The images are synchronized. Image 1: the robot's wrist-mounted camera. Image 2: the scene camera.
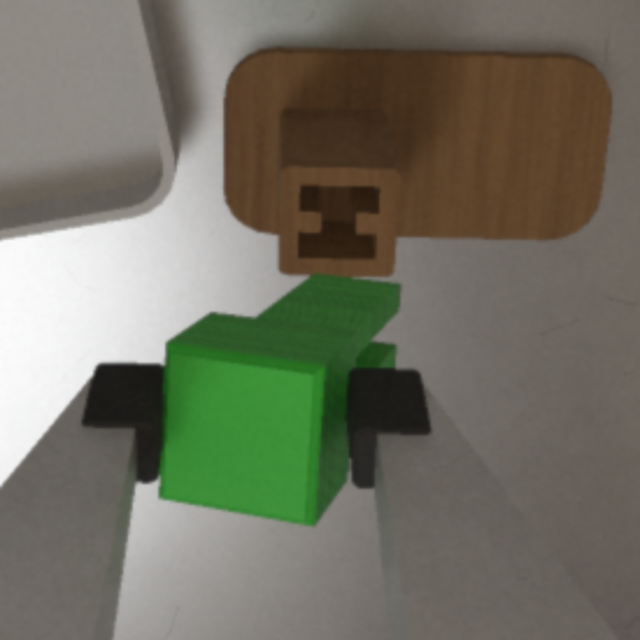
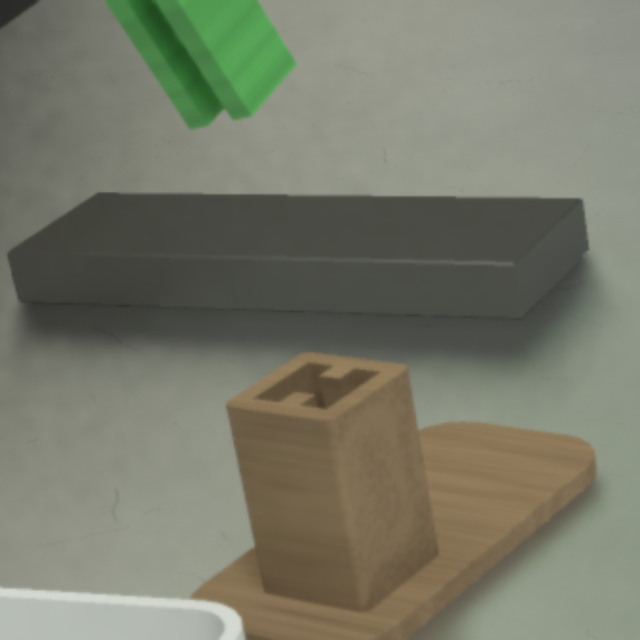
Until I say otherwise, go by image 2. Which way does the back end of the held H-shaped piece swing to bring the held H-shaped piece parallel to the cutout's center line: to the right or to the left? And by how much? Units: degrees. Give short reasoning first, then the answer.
Tip at (243, 97)
10 mm back along its center line: (208, 42)
If it were straight, that would be at (231, 32)
The difference has a component of 24.3 px to the left
At about 6.74 px/mm, that's 24.3 / 6.74 = 3.6 mm
Its back end leans asin(3.6 / 10) = 21° that way, so its tip points to the right
Answer: 21° right
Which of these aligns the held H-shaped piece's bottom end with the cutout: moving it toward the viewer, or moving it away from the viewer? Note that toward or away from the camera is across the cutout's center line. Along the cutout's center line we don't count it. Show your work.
Image 2: tip at (243, 97), cutout at (317, 385)
Image 1: tip at (354, 321), cutout at (338, 222)
Let g be the gap along the axis, d the offset away from image 2's camera, and s the offset to the right in image 2
s ≈ -2.9 mm
In image 2 it looks 44.6 mm out along the axis: 0.93 g + 0.38 d = 44.6
In image 1 it looks 0.8 mm across the axis (right is positive): 0.84 d + 0.54 s = 0.8
Solving: g = 46.8 mm, d = 2.8 mm
Answer: toward
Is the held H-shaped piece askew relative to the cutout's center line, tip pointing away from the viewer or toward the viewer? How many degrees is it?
5° away
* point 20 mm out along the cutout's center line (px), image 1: (343, 269)
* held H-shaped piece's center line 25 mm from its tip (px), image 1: (310, 364)
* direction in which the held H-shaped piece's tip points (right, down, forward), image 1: [0.31, -0.14, 0.94]
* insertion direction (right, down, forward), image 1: [0.01, -0.37, 0.93]
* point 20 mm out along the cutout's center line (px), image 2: (295, 267)
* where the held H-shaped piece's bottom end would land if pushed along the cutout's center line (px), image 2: (297, 381)
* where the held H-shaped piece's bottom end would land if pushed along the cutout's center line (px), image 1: (340, 202)
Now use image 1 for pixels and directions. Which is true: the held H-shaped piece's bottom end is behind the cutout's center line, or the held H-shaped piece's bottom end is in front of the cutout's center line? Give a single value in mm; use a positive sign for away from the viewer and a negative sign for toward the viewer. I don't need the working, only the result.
-4.0
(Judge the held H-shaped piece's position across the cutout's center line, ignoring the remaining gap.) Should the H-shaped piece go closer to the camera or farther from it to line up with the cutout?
Farther
